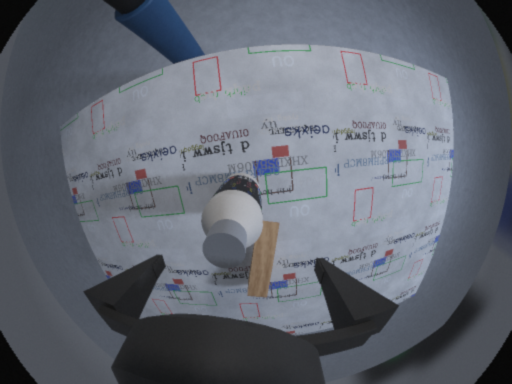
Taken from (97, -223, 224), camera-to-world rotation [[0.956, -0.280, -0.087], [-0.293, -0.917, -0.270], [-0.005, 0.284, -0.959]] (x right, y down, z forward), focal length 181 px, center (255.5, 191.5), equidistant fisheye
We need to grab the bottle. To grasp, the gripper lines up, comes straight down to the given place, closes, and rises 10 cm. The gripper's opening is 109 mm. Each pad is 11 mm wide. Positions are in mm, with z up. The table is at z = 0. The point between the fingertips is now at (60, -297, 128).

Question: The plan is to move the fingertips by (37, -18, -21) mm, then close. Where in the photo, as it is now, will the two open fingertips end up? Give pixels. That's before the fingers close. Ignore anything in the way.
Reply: (222, 255) and (350, 249)

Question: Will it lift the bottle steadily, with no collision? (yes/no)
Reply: no
